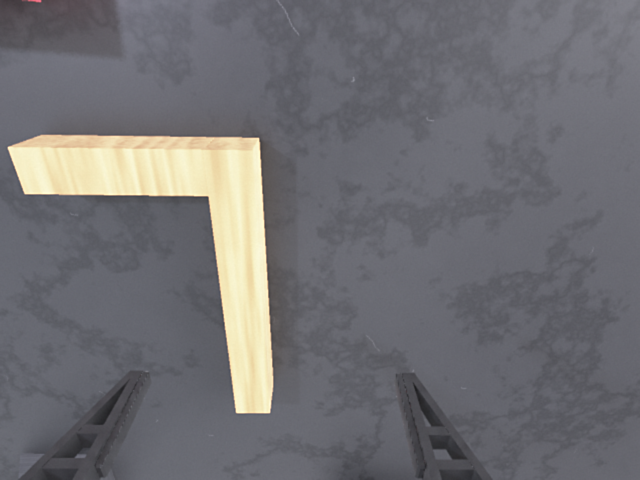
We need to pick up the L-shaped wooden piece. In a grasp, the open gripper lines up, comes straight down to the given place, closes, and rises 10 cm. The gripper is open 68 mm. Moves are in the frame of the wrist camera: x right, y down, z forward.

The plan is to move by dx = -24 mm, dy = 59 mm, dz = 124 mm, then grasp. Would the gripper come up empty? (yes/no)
yes
